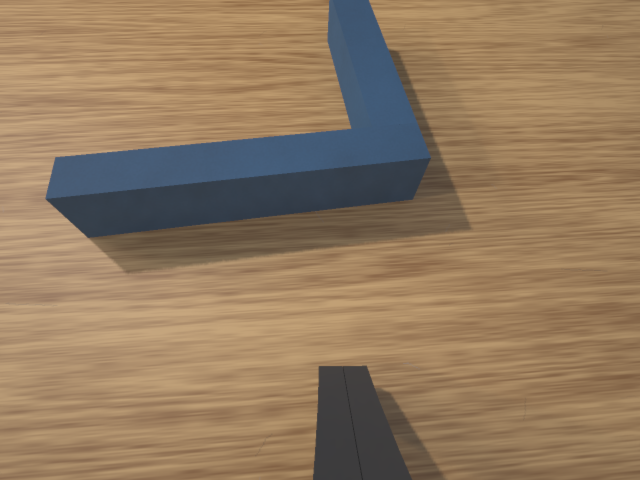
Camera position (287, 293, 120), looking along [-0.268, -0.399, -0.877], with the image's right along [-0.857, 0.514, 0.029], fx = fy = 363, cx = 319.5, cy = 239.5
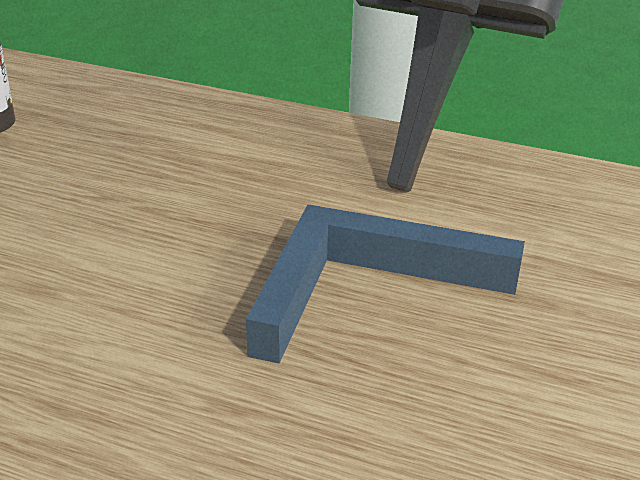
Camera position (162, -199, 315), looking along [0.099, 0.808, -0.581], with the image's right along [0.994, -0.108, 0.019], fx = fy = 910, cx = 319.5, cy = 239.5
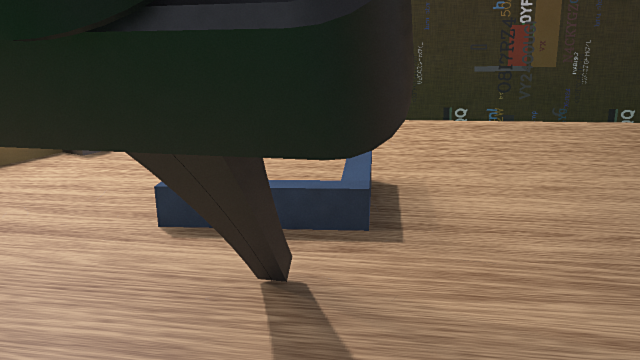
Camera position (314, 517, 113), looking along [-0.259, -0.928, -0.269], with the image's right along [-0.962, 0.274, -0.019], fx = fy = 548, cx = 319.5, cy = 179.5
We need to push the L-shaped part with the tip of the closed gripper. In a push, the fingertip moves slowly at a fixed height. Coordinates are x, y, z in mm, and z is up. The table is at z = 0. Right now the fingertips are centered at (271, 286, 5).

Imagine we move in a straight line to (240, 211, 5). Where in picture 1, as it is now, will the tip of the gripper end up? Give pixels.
(307, 170)

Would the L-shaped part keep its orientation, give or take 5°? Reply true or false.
true
